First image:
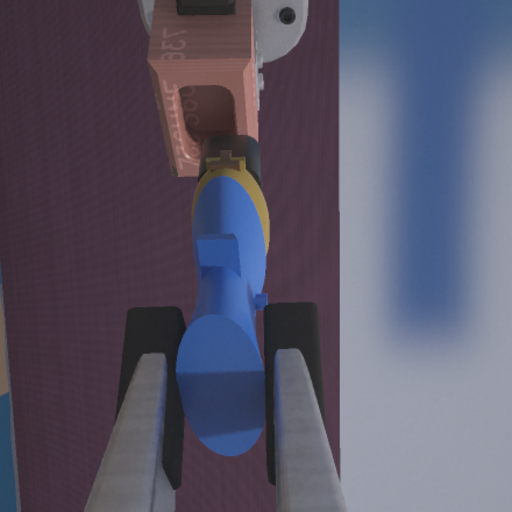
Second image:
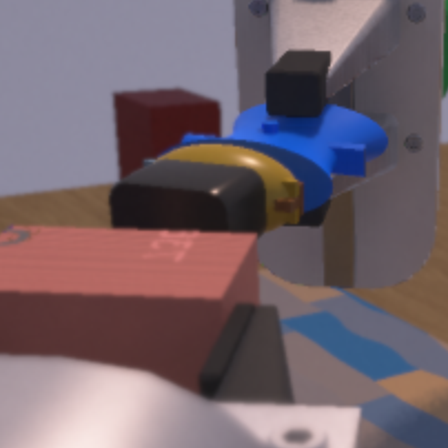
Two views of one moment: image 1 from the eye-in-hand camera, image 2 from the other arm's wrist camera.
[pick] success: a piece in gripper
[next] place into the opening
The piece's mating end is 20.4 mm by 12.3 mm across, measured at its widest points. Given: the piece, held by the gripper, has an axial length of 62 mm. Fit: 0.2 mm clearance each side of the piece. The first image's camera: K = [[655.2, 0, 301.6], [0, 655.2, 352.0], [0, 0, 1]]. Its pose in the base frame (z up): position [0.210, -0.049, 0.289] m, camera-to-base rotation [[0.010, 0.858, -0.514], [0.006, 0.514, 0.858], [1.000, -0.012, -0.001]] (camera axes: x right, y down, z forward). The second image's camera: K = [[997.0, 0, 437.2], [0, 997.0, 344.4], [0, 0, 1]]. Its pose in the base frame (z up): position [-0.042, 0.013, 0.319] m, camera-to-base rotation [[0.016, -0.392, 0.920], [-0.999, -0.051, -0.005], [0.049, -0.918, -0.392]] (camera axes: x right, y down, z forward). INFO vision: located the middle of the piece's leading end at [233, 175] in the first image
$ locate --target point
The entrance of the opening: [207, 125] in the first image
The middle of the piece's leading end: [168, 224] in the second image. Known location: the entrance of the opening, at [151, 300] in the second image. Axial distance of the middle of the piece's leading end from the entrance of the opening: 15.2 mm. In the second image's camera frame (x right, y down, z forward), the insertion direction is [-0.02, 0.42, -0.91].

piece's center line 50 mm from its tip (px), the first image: [225, 338]
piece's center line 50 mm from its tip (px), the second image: [288, 148]
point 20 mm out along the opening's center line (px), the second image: [186, 252]
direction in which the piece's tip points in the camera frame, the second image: [-0.23, 0.41, -0.88]
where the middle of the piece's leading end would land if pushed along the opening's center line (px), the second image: [140, 259]
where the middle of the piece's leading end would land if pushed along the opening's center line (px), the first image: [234, 128]
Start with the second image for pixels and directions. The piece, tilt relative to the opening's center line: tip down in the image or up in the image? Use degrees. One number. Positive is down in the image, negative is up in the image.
0
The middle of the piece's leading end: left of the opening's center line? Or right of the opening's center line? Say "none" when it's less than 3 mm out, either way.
none
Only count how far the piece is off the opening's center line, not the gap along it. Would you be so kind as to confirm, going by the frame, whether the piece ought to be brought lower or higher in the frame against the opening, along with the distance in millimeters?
Lower, 6.1 mm
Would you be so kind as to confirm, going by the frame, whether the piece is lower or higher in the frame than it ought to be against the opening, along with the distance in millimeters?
Higher, 6.1 mm
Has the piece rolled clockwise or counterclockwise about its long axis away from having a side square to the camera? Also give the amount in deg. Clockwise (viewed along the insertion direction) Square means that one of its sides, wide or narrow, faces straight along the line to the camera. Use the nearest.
counterclockwise, 34°
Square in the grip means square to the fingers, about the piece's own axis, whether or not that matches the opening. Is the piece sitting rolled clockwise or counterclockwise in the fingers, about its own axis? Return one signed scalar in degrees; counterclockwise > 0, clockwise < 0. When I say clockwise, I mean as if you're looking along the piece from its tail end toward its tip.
0
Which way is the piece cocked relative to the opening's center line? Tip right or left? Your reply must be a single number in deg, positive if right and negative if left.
-12
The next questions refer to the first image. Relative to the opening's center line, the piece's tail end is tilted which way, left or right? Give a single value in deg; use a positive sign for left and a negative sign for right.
1
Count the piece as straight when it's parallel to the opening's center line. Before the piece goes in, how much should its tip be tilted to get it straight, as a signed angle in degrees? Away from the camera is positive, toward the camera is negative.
-12°
